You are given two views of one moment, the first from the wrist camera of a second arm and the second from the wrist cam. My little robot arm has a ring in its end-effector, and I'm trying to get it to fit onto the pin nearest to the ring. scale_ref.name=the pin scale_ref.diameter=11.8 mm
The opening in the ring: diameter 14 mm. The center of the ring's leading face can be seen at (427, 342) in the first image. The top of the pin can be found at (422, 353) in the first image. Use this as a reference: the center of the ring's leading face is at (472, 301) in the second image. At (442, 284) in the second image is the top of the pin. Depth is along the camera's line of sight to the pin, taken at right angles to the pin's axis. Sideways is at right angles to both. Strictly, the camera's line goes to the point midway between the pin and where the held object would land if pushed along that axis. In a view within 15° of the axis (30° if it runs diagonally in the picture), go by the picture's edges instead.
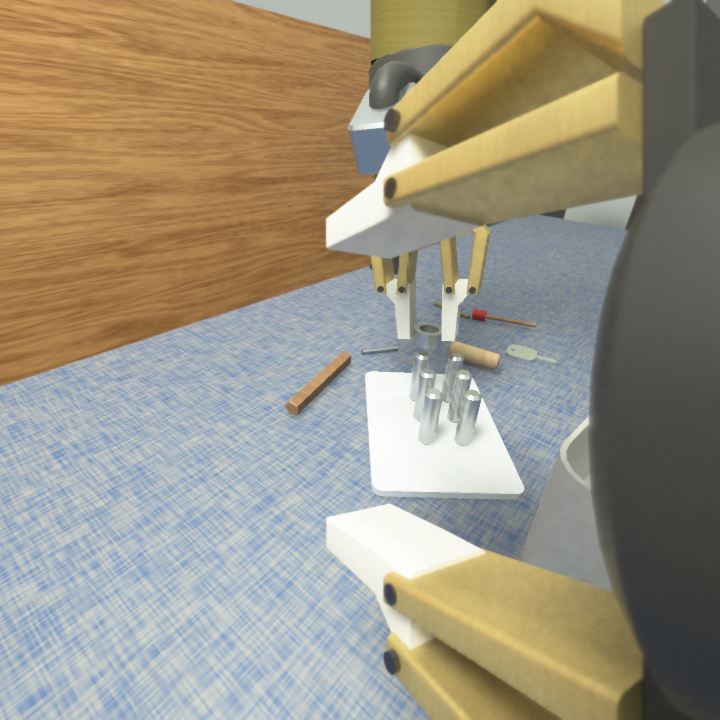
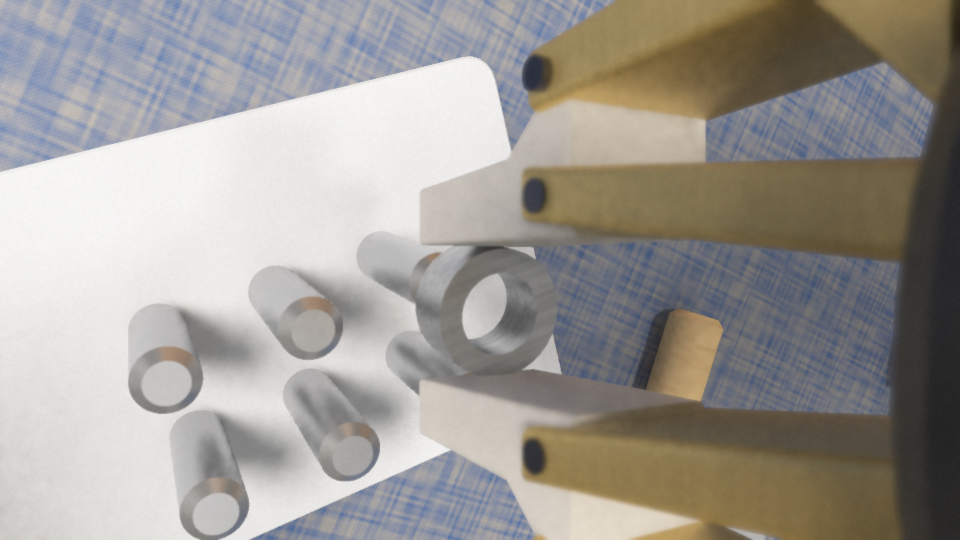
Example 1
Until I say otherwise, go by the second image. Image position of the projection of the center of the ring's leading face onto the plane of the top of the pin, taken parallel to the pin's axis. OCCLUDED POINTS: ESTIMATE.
(455, 293)
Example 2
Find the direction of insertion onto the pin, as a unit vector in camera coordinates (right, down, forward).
[-0.41, -0.15, 0.90]
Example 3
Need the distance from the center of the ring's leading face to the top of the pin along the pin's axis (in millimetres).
7.8 mm
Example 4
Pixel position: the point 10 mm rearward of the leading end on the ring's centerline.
(496, 312)
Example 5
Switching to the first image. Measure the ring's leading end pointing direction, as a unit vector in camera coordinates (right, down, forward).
[-0.06, 0.87, 0.48]
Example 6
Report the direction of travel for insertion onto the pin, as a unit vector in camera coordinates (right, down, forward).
[-0.06, 0.87, 0.49]
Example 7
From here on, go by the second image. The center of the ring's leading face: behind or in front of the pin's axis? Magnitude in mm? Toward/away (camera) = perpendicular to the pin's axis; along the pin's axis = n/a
behind, 3.3 mm
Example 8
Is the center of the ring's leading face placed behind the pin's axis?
yes
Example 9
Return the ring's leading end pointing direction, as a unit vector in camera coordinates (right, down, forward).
[-0.42, -0.15, 0.90]
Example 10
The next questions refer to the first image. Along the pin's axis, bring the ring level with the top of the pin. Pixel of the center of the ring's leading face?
(425, 352)
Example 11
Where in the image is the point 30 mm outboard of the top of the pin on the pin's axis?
(428, 316)
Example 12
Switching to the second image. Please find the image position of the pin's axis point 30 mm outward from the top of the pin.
(513, 317)
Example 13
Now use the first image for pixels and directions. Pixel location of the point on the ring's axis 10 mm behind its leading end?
(428, 330)
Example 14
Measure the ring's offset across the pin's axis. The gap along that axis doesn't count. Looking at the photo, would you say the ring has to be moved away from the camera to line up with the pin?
No
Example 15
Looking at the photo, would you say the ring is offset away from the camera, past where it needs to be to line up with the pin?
Yes
